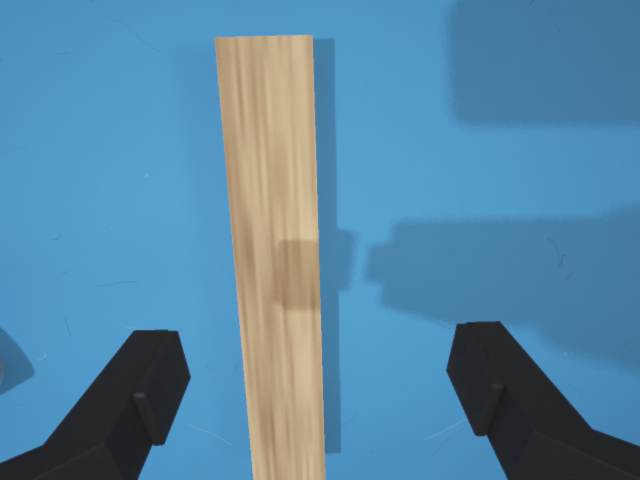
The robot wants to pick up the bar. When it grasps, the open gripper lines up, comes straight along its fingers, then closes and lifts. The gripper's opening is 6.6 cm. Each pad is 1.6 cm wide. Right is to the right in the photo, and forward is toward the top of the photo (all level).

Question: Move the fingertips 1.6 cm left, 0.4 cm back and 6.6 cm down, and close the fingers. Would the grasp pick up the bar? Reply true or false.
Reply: true

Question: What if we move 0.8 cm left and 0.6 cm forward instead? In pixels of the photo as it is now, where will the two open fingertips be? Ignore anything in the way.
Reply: (149, 332) and (418, 325)

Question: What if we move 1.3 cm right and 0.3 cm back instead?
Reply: (238, 363) and (500, 356)
